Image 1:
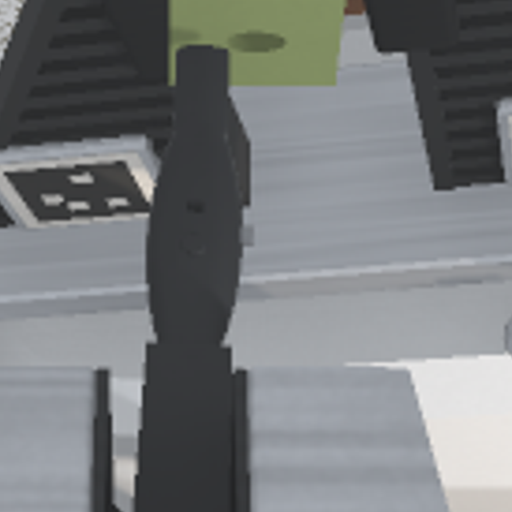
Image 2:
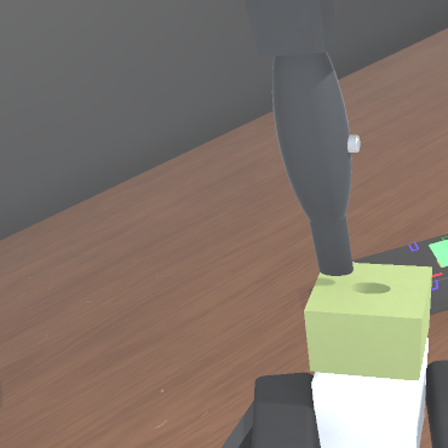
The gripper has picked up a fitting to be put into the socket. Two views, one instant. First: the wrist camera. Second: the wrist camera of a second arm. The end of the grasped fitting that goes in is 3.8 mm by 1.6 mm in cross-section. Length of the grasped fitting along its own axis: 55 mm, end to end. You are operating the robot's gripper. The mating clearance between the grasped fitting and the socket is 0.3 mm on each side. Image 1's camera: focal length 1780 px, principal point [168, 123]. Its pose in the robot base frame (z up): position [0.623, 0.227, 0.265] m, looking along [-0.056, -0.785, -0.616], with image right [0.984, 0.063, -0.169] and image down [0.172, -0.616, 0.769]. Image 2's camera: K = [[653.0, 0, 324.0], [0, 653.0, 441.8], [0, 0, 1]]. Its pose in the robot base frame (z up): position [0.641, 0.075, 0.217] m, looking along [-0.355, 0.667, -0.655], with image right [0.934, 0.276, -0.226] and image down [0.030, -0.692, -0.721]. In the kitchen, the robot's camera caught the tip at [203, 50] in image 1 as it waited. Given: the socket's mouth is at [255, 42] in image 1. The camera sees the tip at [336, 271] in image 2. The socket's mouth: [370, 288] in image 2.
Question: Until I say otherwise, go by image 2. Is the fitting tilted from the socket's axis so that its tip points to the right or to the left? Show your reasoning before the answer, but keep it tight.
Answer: Tip at [336, 271]
20 mm back along its center line: [303, 75]
If it were straight, that would be at [323, 57]
The difference has a component of 19.7 px to the left
At about 12.18 px/mm, that's 19.7 / 12.18 = 1.6 mm
Its tail end leans asin(1.6 / 20) = 5° that way, so its tip points to the right
Answer: right
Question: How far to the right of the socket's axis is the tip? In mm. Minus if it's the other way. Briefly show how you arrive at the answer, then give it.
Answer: Tip at [336, 271], socket at [370, 288]
Gap along the axis ≈ 1.4 mm
Pushed straight in, it lands at [337, 282]
Its miss has a component of 32.9 px to the left
Scale that way ≈ 9.48 px/mm
Offset = 32.9 / 9.48 = 3.5 mm
Answer: -3.5
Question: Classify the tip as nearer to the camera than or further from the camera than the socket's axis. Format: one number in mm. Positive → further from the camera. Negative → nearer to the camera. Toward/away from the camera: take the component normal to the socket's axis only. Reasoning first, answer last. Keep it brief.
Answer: Image 2: tip at [336, 271], socket at [370, 288]
Image 1: tip at [203, 50], socket at [255, 42]
Let g be the gap along the axis, d the offset away from image 2's camera, and s the offset to the right in image 2
s ≈ -3.5 mm
In image 2 it looks 1.9 mm out along the axis: 0.85 g + 0.53 d + 0.02 s = 1.9
In image 1 it looks 0.4 mm out along the axis: 0.76 g - 0.64 d - 0.09 s = 0.4
Solving: g = 1.4 mm, d = 1.5 mm
Answer: 1.5
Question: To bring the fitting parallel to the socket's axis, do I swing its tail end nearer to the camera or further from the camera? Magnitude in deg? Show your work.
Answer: If it were straight, the fitting would be seen about 60° from end-on
It's seen about 51° from end-on
Its tail end leans 60 - 51 = 9° nearer to the camera, so its tip points further from the camera
Answer: further, 9°
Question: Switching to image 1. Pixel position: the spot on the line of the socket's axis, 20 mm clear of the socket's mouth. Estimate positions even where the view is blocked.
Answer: [264, 281]
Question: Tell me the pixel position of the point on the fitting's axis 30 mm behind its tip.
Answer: [183, 470]
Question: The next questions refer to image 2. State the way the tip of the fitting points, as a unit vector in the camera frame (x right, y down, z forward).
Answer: [0.15, 0.58, 0.80]
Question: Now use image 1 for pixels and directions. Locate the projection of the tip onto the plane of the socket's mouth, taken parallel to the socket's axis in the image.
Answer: [203, 35]
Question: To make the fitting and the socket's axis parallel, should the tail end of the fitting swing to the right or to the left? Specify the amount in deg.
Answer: right, 3°
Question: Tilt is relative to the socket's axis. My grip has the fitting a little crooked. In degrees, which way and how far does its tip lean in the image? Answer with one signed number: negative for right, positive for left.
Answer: -3°
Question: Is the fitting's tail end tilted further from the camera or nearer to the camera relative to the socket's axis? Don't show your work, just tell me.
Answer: further
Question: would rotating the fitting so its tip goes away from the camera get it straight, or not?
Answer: yes
